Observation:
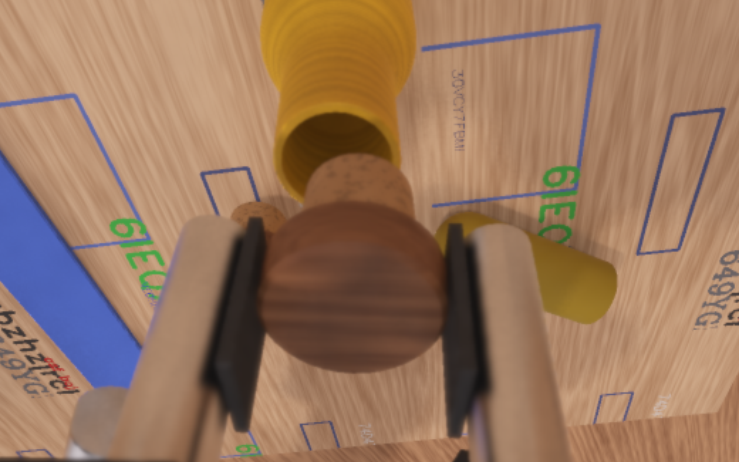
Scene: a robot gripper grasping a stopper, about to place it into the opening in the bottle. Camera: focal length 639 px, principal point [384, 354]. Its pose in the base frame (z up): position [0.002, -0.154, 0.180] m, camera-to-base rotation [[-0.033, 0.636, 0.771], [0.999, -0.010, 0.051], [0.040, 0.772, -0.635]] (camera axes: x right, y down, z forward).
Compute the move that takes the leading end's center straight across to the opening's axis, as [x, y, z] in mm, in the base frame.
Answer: [0.1, -4.3, 0.0]
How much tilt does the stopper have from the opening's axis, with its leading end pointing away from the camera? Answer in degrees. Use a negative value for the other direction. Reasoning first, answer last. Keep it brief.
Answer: Leading end at [359, 200]
30 mm back along its center line: [352, 318]
If it were straight, that would be at [362, 317]
The difference has a component of 1.0 px away from the camera
At about 4.29 px/mm, that's 1.0 / 4.29 = 0.2 mm
Its back end leans asin(0.2 / 30) = 0° that way
So: 0
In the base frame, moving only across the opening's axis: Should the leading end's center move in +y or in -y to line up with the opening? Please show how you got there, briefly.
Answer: Move right ≈ -4.3 mm, along [0.01, 1.00, 0.00]
Move away from the camera ≈ 0.1 mm, along [1.00, -0.01, 0.00]
y: -4.3 × 1.0 + 0.1 × -0.01 = -4.3 mm
So: -y
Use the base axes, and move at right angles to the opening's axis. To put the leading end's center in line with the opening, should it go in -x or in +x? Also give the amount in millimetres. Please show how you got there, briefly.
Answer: Move right ≈ -4.3 mm, along [0.01, 1.00, 0.00]
Move away from the camera ≈ 0.1 mm, along [1.00, -0.01, 0.00]
x: -4.3 × 0.01 + 0.1 × 1.0 = 0.1 mm
So: +x, 0.1 mm
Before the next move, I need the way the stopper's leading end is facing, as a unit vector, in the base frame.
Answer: [-0.01, 0.05, -1.00]
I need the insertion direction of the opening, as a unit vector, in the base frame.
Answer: [0.00, 0.00, -1.00]
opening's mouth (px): [337, 163]
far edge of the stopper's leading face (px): [359, 241]
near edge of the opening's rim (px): [336, 111]
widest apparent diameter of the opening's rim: 112 px
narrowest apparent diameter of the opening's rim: 96 px
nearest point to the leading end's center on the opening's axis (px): [337, 200]
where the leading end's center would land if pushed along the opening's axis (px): [358, 163]
